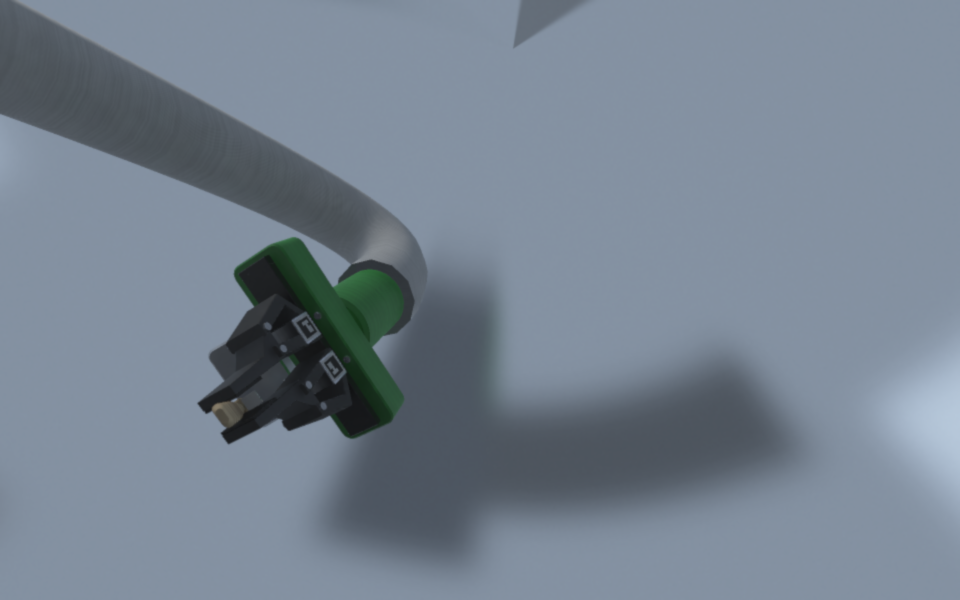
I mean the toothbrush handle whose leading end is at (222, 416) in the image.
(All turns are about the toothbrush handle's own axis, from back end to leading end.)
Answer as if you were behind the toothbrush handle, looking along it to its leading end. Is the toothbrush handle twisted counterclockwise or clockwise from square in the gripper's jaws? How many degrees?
1° clockwise
